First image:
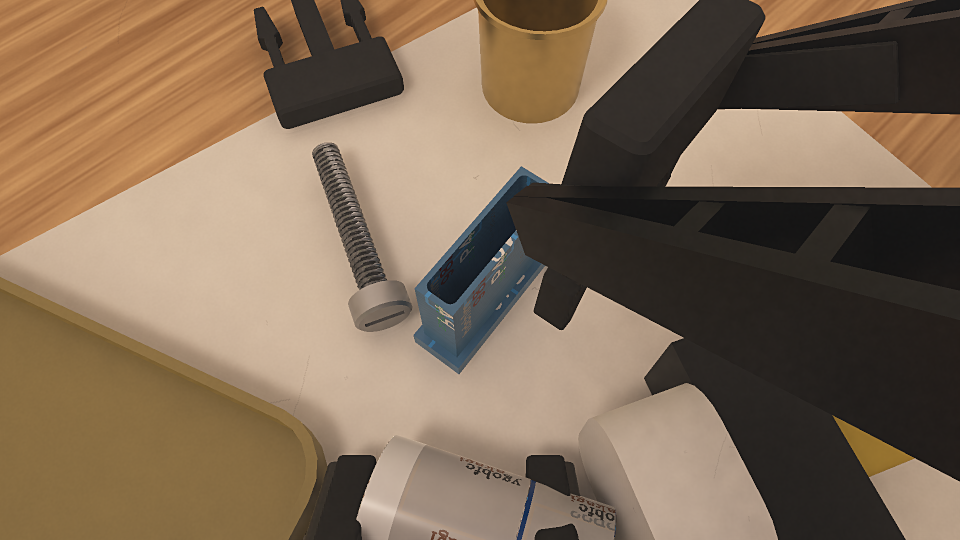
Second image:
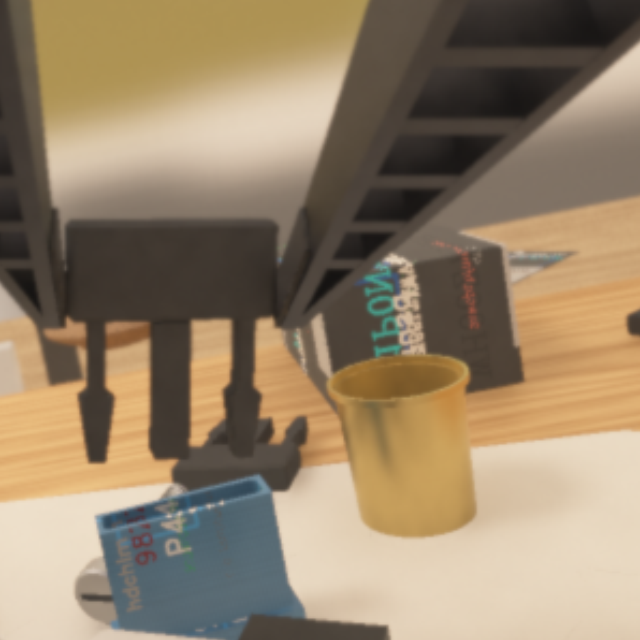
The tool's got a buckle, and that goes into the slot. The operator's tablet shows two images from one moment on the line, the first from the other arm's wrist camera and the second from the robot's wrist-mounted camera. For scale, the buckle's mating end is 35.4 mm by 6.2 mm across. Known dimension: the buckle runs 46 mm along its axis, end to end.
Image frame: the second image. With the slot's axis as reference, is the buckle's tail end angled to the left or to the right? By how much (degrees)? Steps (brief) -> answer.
Leading end at (169, 455)
30 mm back along its center line: (170, 302)
If it were straight, that would be at (137, 306)
The difference has a component of 32.9 px to the right
At about 5.33 px/mm, that's 32.9 / 5.33 = 6.2 mm
Its tail end leans asin(6.2 / 30) = 12° that way, so its leading end points to the left
=> 12° right
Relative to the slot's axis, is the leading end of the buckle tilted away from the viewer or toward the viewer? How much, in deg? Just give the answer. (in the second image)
1° toward
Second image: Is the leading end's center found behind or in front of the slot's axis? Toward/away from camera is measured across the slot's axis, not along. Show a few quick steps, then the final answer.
The second image: leading end at (169, 455), slot at (181, 503)
The first image: leading end at (592, 264), slot at (488, 236)
Let g be the gap along the axis, d the offset away from the second image's camera, and s the offset to the right in the second image
s ≈ -0.5 mm
In the second image it looks 9.4 mm out along the axis: 0.91 g + 0.42 d = 9.4
In the first image it looks 19.1 mm across the axis (right is positive): -0.76 d + 0.66 s = 19.1
Solving: g = 22.1 mm, d = -25.6 mm
=> in front
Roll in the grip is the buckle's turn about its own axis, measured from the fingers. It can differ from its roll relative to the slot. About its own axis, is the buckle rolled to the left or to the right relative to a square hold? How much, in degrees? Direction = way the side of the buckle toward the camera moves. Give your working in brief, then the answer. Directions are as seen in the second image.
Across its leading end, its midline runs from (87, 458) to (249, 452)
Square in the fingers, that would run from (86, 455) to (251, 455)
So it's rolled about 6° to the right
=> 6° right
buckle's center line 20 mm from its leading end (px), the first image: (625, 190)
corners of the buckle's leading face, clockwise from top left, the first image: (619, 206), (646, 222), (562, 331), (531, 311)
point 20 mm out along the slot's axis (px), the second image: (164, 421)
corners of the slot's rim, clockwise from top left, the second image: (100, 516), (255, 478), (264, 491), (103, 530)
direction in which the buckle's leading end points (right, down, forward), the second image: [0.00, 0.99, 0.15]
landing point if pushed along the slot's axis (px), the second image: (190, 559)
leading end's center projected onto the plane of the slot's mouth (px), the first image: (577, 309)
